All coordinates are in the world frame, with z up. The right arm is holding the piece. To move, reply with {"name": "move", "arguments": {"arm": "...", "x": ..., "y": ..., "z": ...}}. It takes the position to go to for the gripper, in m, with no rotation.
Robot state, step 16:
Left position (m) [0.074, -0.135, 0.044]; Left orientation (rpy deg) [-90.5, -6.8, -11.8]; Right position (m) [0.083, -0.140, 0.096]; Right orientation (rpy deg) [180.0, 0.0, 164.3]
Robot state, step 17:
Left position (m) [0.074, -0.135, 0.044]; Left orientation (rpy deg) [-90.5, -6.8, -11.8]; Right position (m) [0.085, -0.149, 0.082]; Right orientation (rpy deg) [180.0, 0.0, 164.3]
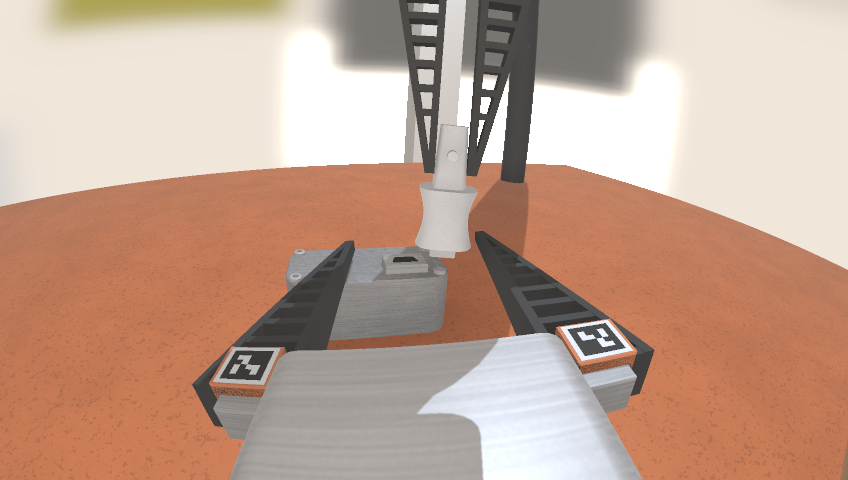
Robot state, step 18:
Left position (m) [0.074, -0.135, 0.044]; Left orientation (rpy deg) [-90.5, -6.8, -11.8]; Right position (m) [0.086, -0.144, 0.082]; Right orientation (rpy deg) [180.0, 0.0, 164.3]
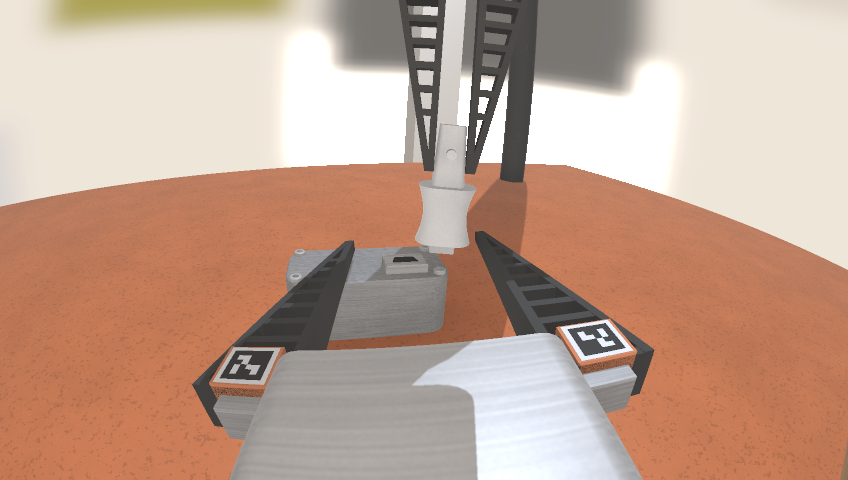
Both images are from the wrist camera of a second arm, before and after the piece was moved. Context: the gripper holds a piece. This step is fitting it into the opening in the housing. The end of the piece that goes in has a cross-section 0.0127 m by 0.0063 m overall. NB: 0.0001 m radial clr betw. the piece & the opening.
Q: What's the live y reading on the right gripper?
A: -0.144
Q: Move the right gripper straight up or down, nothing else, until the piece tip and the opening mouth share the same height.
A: {"name": "move", "arguments": {"arm": "right", "x": 0.086, "y": -0.144, "z": 0.078}}
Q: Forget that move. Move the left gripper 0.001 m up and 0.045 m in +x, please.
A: {"name": "move", "arguments": {"arm": "left", "x": 0.119, "y": -0.135, "z": 0.045}}
